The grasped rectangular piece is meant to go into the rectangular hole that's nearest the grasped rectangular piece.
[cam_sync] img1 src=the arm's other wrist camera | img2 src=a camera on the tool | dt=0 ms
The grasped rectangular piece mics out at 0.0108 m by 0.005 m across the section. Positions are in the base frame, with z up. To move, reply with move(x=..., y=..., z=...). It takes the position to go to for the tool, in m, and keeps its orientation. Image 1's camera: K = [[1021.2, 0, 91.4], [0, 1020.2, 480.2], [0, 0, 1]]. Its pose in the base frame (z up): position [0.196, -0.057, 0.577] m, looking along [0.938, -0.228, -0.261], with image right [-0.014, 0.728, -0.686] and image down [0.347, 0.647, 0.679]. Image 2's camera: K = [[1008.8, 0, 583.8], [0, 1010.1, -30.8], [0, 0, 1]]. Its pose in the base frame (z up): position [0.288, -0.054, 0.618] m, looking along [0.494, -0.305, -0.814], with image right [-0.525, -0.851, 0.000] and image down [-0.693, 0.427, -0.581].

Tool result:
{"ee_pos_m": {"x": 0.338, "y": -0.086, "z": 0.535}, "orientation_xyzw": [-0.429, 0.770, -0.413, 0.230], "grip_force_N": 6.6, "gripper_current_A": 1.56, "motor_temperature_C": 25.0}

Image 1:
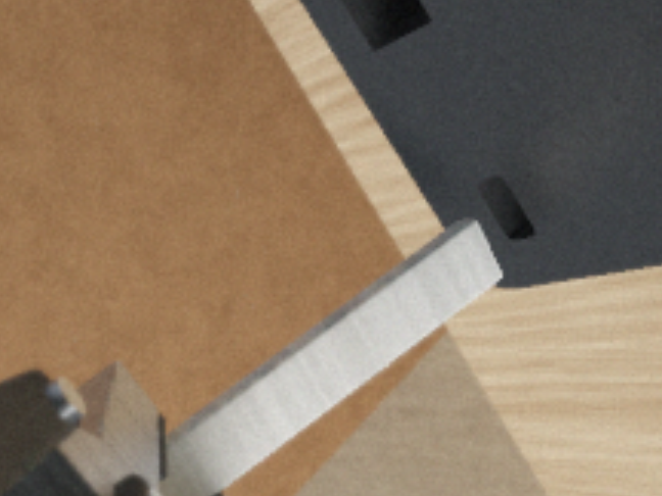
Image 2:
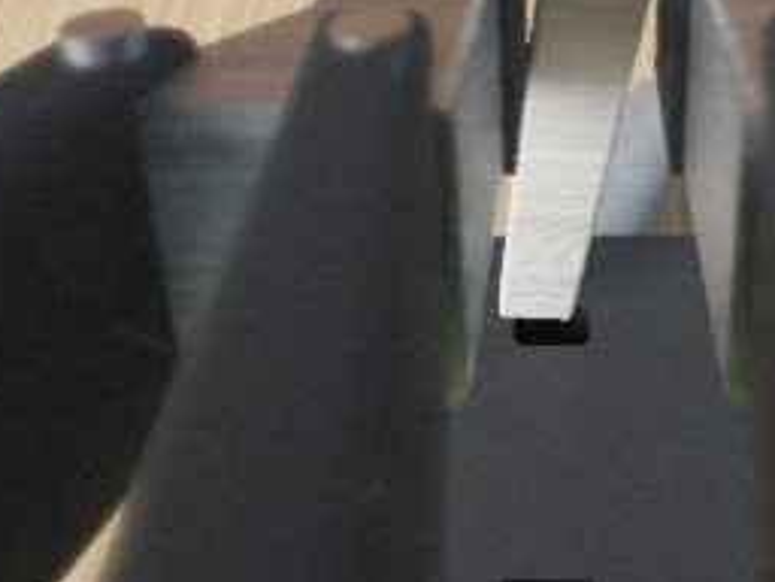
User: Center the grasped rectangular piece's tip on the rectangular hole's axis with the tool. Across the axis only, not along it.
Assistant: move(x=0.336, y=-0.087, z=0.535)
